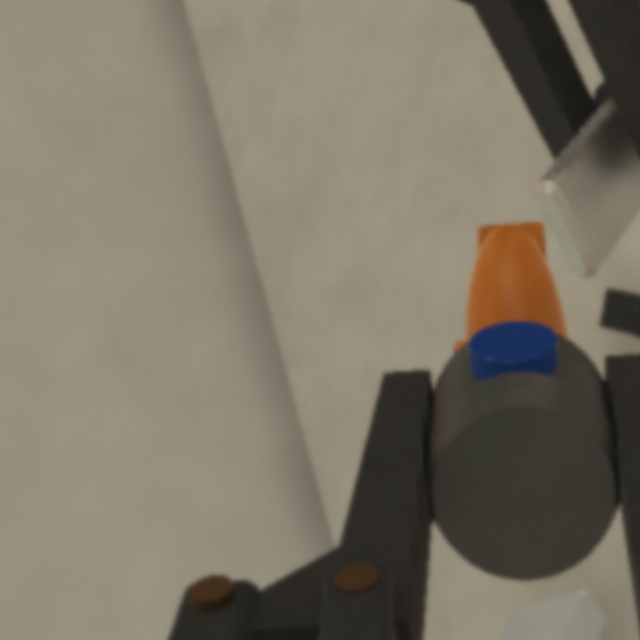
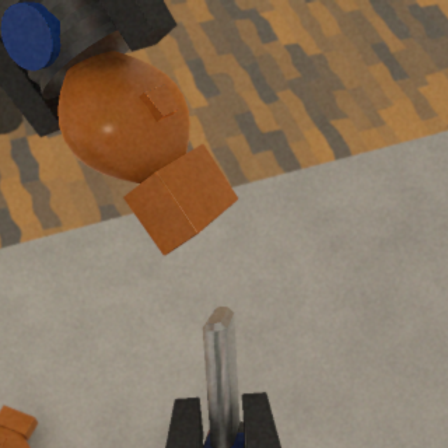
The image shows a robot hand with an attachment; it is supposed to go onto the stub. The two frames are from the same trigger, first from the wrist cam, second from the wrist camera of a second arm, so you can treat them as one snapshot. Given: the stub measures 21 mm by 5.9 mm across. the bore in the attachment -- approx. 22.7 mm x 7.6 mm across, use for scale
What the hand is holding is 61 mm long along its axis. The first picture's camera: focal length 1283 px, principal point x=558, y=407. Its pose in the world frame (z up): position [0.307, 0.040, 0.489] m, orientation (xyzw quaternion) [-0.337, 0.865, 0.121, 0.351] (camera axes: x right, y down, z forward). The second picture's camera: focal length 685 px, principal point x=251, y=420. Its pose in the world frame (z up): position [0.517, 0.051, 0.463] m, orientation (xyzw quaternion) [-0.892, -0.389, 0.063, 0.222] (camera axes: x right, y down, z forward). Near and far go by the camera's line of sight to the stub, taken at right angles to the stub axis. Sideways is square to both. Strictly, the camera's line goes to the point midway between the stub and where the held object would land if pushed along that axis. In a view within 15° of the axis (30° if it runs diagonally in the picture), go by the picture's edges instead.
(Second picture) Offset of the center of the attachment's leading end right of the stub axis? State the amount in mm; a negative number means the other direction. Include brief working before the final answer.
Leading end at x=203, y=226, stub at x=218, y=314
Gap along the axis ≈ 21.0 mm
Pushed straight on, it lands at x=209, y=316
Its miss has a component of 9.6 px left
Scale that way ≈ 4.11 px/mm
Offset = 9.6 / 4.11 = 2.3 mm
So: -2.3

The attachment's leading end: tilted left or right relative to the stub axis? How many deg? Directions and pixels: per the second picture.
Right, 31 deg

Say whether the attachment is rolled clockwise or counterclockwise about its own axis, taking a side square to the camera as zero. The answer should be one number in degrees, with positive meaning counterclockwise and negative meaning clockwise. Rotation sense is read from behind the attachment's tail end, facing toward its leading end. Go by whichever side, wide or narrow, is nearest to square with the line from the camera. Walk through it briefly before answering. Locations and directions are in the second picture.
Across its leading end, its midline runs from x=186, y=237 to x=220, y=215
Square to the camera, that would run from x=184, y=240 to x=222, y=213
So it's rolled about 30° clockwise
So: -30

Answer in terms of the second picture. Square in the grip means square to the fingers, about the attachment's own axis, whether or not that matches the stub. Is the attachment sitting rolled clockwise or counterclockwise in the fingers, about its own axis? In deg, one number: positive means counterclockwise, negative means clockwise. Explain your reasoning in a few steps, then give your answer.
Across its leading end, its midline runs from x=186, y=237 to x=220, y=215
Square in the fingers, that would run from x=186, y=237 to x=220, y=215
So it's rolled about 0°
So: 0

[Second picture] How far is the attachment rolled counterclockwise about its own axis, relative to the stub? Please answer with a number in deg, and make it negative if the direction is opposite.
-19

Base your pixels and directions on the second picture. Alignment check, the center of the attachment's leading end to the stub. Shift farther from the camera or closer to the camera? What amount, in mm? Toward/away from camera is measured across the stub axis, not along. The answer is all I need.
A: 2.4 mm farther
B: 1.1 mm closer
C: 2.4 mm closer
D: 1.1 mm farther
D

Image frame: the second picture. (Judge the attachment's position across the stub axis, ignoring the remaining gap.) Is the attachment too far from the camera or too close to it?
Too close to the camera, by 1.1 mm.
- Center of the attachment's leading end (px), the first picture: x=516, y=295
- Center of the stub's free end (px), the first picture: x=562, y=234
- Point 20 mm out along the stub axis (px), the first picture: x=512, y=300
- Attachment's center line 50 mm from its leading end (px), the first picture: x=522, y=452
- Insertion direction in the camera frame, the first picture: [0.42, -0.64, 0.64]
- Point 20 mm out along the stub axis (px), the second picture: x=213, y=230
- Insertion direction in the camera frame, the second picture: [0.04, 0.93, 0.37]
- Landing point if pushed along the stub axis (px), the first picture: x=569, y=226
